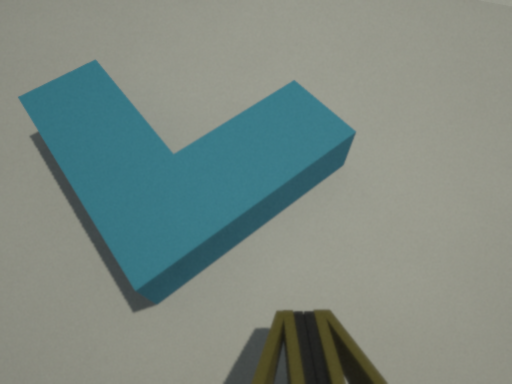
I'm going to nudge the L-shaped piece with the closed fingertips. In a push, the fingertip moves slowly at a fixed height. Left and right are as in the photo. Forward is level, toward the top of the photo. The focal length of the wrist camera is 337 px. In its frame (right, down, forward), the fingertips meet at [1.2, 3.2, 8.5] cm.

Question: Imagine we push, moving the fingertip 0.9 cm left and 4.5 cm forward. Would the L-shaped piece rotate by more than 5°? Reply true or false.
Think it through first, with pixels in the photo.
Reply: The push goes from [302, 320] to [265, 170].
In the photo, it goes mostly up.
The center of mass is at [176, 165]. Projected to the push's height, it's at [172, 157].
The push's line passes right of the center of mass.
Pushing up, right of the center of mass, turns it counterclockwise.
Answer: true
